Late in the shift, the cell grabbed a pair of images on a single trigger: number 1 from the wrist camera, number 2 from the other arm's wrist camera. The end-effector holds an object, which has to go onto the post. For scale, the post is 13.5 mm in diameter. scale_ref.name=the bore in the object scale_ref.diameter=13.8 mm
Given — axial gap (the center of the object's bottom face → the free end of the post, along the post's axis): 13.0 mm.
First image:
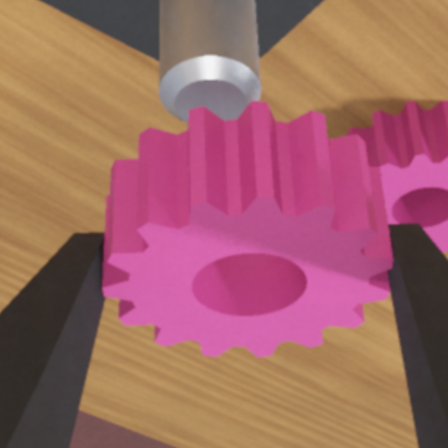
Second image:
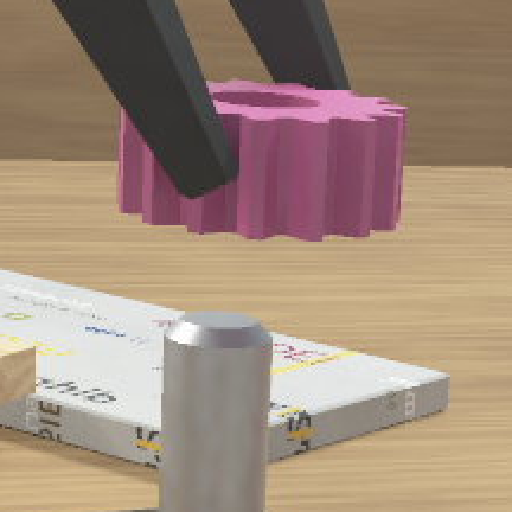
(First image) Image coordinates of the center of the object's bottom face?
[244, 194]

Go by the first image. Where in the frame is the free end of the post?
[210, 104]

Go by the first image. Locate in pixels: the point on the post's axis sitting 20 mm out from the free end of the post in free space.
[214, 227]

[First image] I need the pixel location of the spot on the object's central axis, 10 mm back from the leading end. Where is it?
[248, 259]

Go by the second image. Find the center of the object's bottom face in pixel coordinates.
[258, 213]

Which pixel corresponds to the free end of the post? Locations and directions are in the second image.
[219, 319]

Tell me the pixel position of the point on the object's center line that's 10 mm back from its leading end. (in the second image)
[262, 130]

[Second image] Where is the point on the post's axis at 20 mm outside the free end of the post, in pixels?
[225, 156]

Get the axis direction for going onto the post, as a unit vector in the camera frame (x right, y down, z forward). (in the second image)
[-0.08, 0.94, 0.34]

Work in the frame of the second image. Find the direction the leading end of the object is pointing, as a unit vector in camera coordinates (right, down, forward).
[-0.08, 0.94, 0.34]

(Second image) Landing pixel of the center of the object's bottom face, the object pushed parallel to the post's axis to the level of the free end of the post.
[254, 317]

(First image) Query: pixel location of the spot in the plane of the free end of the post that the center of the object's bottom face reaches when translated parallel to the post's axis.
[240, 117]

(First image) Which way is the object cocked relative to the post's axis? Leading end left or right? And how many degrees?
0°

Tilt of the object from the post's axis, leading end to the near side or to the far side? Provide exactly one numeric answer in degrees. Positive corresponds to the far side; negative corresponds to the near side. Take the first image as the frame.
0

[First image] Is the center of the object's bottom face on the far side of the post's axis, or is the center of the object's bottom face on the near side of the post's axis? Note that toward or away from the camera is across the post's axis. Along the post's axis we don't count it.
far side

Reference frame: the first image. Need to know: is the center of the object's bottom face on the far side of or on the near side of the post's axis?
far side

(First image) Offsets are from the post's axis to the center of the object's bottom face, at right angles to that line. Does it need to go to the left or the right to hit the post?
left

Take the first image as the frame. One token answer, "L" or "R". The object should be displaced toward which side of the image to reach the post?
L
